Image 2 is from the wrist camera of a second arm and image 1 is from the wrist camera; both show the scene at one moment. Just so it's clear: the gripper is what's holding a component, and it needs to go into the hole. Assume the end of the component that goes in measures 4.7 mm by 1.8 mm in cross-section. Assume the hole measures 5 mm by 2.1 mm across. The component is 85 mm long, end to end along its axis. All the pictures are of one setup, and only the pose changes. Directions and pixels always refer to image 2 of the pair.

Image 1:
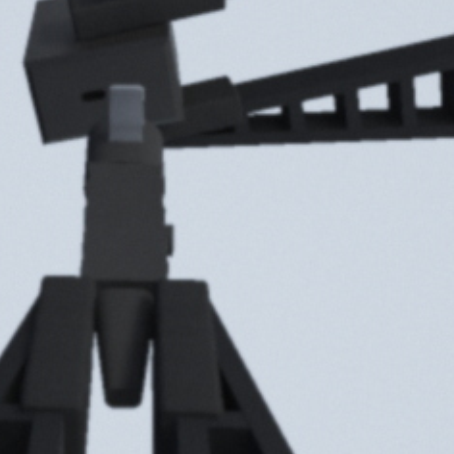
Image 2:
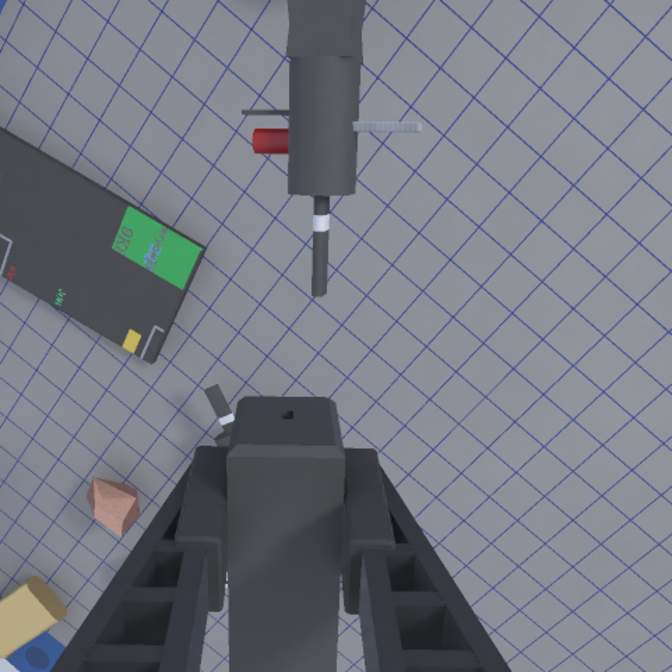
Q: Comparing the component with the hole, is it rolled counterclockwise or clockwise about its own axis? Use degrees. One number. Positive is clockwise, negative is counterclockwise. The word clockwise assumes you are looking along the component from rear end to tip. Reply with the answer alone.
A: 12
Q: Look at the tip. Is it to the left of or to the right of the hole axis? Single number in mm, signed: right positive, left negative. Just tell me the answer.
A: 4.6
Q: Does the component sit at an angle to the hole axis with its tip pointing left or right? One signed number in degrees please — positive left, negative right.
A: 0
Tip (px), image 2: (319, 294)
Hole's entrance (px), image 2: (287, 414)
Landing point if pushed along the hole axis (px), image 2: (315, 428)

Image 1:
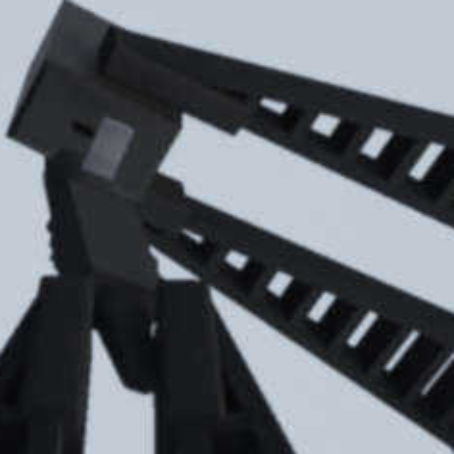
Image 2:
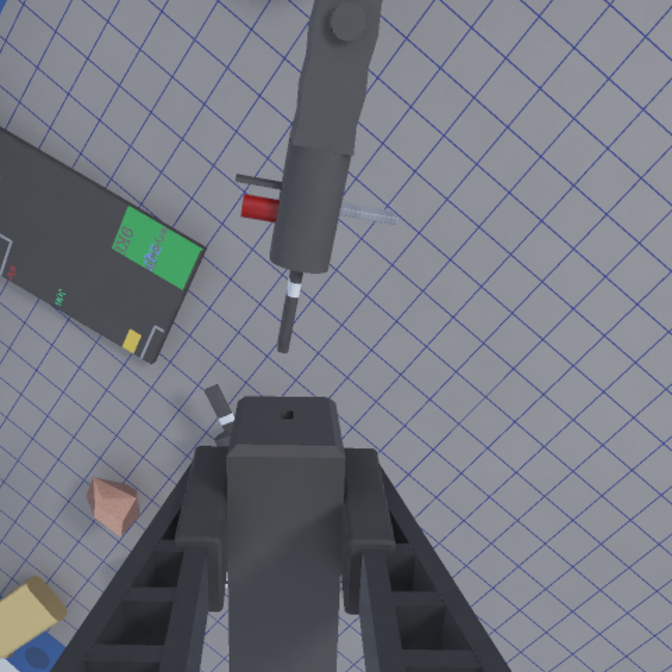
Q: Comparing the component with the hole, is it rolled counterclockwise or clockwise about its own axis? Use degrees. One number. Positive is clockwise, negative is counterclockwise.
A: -3
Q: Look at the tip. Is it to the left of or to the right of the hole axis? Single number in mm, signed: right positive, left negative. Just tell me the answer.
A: -0.9
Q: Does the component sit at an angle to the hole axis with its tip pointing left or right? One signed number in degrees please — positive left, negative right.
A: 9
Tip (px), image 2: (282, 348)
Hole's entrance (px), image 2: (287, 414)
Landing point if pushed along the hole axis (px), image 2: (281, 413)

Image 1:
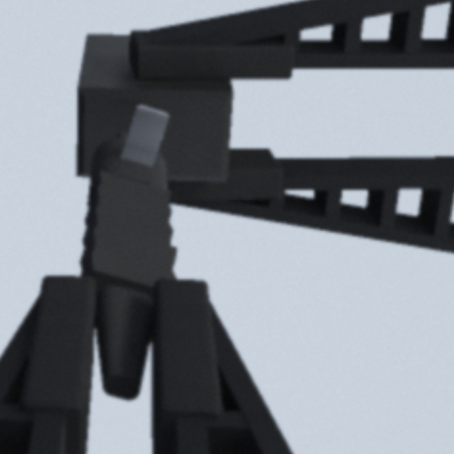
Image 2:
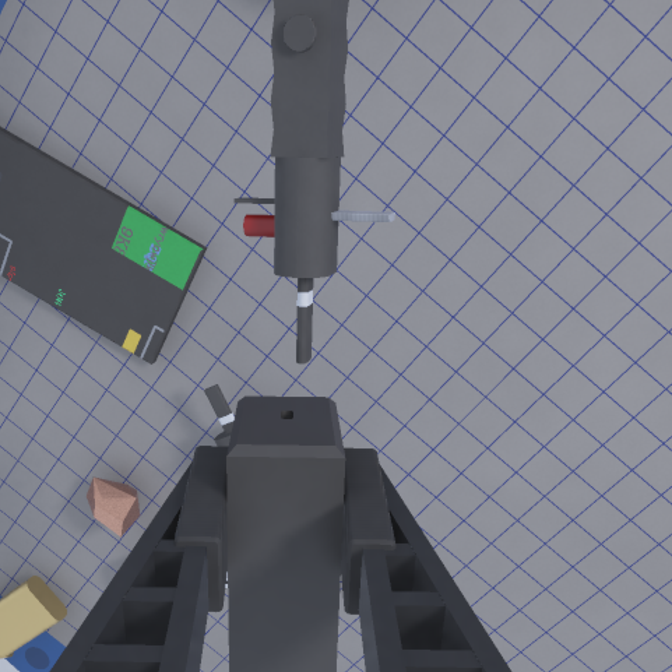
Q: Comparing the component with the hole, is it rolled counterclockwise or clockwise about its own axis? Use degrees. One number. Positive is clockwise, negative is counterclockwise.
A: 15
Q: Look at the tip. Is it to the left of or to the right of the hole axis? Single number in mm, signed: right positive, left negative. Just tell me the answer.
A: 2.6
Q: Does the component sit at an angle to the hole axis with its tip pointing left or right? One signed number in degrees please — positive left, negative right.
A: 0
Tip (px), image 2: (303, 360)
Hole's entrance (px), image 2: (287, 414)
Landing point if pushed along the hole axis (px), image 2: (302, 410)

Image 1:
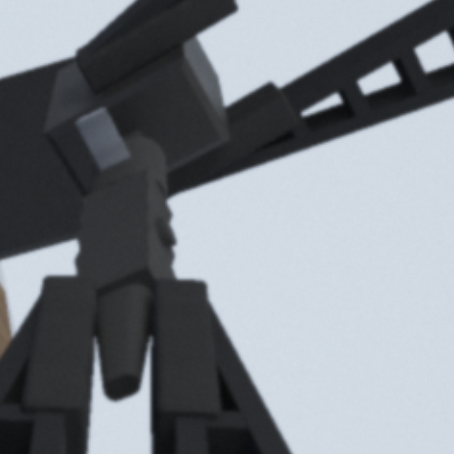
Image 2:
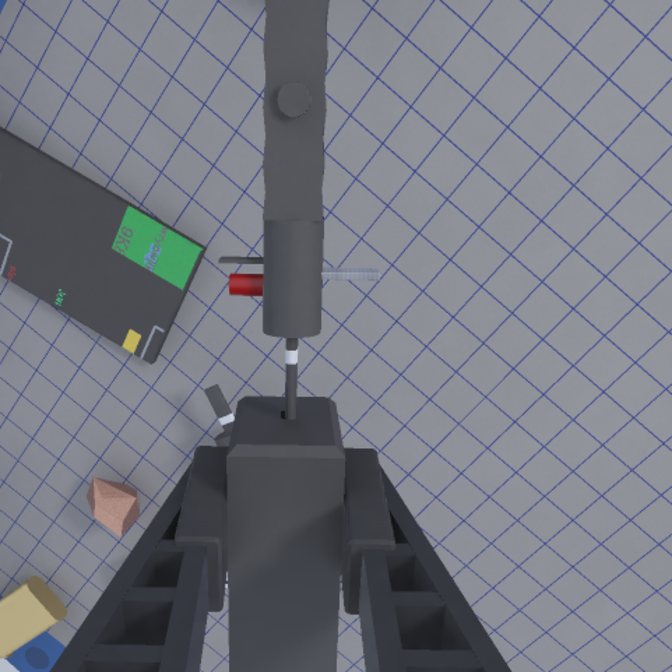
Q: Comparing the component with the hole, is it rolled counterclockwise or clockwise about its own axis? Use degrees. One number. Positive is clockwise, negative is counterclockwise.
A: 3
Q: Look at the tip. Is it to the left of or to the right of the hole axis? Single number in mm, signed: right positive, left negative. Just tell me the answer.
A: 0.6
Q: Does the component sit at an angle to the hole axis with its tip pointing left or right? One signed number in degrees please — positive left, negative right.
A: 0
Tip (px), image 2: (290, 415)
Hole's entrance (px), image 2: (287, 414)
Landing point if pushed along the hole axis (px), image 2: (290, 416)
